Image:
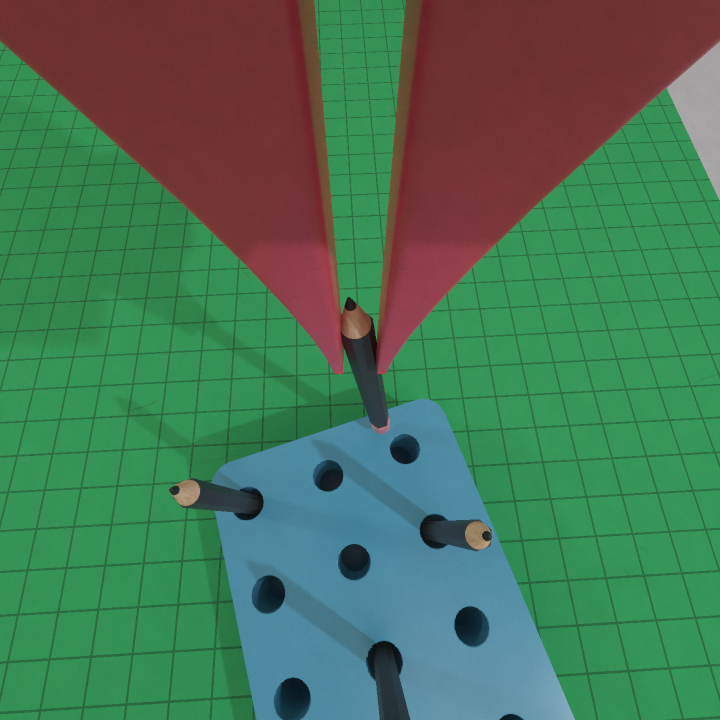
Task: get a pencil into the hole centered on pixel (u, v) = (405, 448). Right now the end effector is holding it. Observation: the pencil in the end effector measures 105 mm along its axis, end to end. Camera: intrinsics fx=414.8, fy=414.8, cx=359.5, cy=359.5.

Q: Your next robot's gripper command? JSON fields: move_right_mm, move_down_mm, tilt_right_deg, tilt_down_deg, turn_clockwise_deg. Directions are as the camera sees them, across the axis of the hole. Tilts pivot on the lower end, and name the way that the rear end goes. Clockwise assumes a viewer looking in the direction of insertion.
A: {"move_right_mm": 10.2, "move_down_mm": 8.6, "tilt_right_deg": 6, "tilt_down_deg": 0, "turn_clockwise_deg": 0}
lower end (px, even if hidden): [381, 425]
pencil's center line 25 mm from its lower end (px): [377, 410]
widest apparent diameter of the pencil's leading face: 14 px
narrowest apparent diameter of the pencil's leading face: 13 px
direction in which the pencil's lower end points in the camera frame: [0.10, 0.36, 0.93]
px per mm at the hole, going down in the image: 2.4
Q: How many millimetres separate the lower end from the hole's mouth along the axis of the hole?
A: Can't tell exactly from nearly end-on: probably 0 to 19 mm. A side view would help.
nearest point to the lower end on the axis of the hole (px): [406, 446]
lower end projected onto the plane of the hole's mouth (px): [380, 428]
